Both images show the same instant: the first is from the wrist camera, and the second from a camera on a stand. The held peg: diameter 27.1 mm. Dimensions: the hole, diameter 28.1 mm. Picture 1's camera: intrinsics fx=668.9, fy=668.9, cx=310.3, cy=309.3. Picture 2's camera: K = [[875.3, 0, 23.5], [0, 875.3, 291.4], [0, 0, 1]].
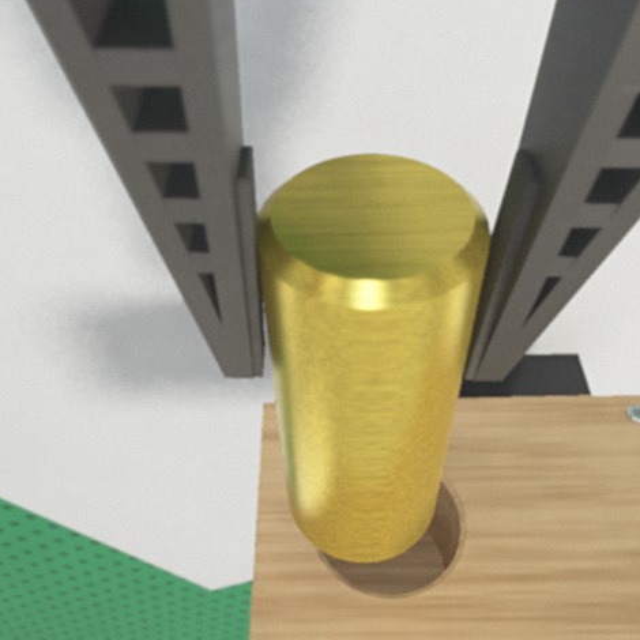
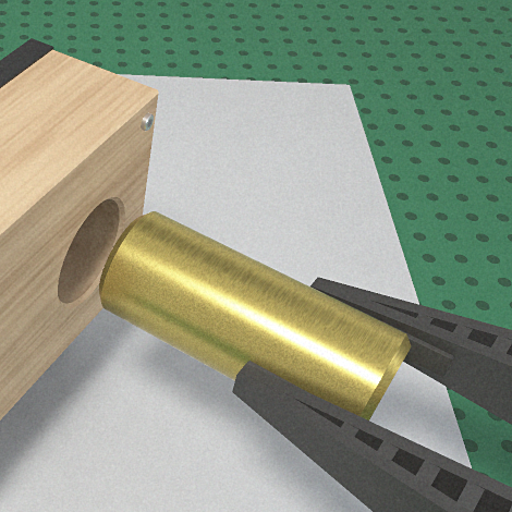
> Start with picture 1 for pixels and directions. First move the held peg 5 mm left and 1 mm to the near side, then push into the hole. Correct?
Not yet. That move goes the wrong way. Swing the held peg's back end 2 degrees to the near side, pivoting on its tip. Move the held peg 5 mm right and 1 mm to the near side. Then push it straight in.
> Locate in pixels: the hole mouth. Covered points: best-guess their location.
(387, 517)
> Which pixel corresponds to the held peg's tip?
(361, 495)
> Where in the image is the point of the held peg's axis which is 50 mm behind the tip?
(367, 312)
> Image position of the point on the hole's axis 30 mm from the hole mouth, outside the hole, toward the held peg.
(395, 437)
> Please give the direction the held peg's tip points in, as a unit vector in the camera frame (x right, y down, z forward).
[0.04, 0.69, 0.73]
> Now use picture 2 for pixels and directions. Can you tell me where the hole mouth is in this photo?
(92, 253)
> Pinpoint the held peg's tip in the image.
(124, 257)
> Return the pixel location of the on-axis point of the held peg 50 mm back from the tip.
(312, 355)
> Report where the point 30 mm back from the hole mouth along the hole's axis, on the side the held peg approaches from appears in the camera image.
(201, 306)
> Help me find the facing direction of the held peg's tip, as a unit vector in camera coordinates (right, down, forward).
[-0.80, -0.46, 0.38]
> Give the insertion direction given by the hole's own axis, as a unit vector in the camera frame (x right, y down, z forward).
[-0.81, -0.43, 0.41]
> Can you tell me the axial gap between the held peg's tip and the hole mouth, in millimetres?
6 mm
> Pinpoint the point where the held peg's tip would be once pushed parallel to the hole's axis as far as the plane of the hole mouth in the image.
(103, 247)
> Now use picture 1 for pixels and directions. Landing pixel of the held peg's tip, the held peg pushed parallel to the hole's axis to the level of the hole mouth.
(360, 510)
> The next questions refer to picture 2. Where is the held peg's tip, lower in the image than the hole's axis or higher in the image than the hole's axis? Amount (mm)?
higher, 3 mm
